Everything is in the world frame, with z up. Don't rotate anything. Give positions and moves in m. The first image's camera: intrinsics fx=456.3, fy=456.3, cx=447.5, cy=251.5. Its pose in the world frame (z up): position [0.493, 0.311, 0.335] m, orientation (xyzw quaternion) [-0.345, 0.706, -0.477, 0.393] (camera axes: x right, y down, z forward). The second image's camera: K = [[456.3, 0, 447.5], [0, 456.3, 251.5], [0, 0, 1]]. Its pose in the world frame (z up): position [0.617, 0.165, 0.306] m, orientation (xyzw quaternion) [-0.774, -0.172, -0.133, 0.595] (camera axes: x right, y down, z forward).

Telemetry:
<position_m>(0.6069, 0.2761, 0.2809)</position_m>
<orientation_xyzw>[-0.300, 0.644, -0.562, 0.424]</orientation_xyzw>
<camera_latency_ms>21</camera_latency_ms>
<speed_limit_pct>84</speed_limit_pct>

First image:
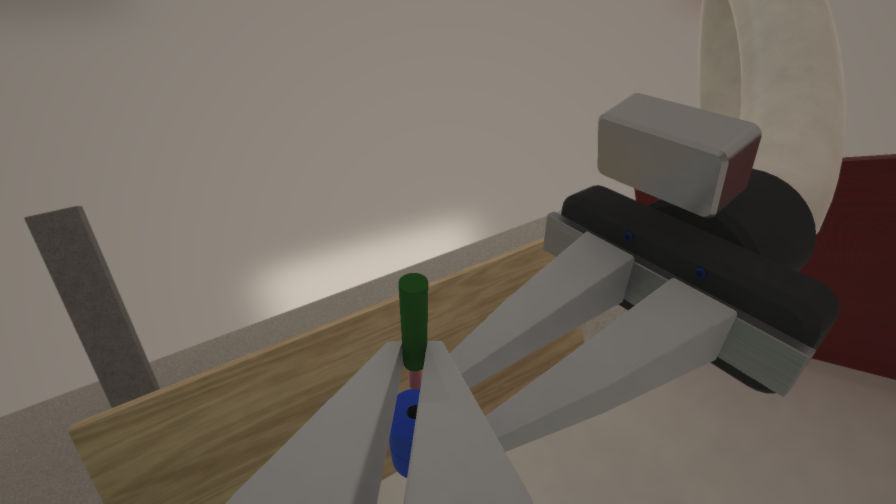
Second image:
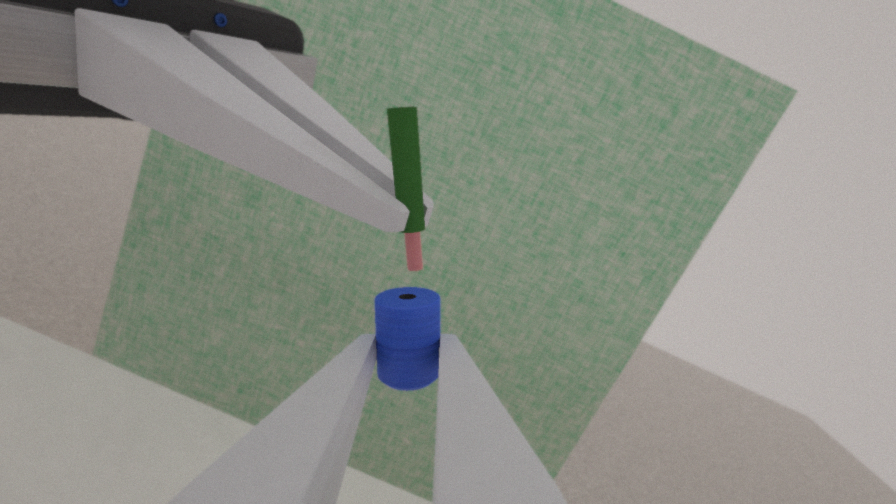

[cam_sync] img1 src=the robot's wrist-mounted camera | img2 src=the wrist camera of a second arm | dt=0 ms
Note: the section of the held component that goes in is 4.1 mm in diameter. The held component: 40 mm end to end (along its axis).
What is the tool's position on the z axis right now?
0.2809 m
